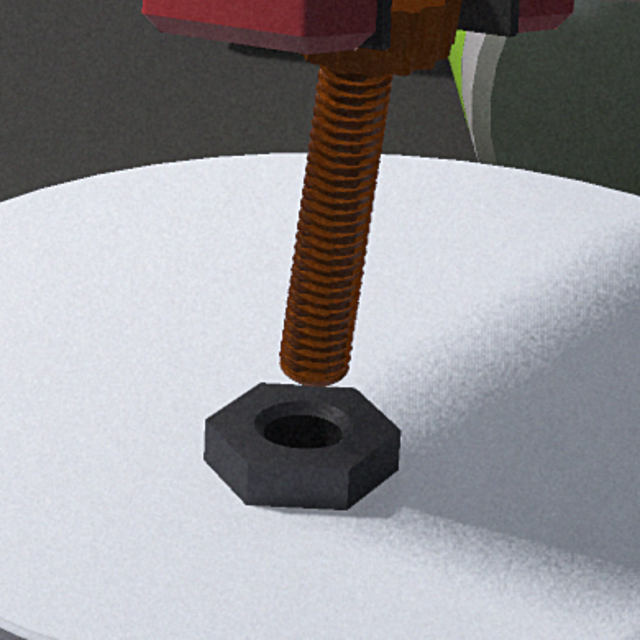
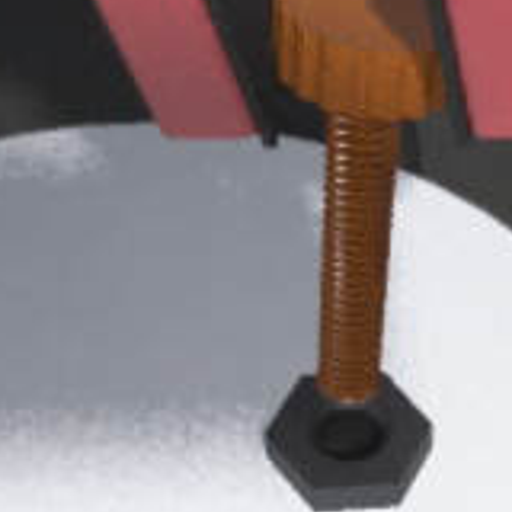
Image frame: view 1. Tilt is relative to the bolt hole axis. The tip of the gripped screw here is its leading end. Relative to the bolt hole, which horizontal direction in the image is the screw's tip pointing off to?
Left
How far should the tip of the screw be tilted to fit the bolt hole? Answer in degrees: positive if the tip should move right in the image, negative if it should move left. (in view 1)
+4.0°
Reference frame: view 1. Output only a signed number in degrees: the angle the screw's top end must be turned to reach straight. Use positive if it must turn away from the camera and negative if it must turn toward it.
9.4
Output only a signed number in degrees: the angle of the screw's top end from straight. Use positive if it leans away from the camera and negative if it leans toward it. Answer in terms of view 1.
-9.4
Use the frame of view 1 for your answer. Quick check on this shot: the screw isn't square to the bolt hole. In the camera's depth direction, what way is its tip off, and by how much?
Away from the camera, 9.4°
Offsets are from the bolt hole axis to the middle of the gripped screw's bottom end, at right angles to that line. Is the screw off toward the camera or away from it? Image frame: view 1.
toward
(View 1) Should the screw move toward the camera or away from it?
away
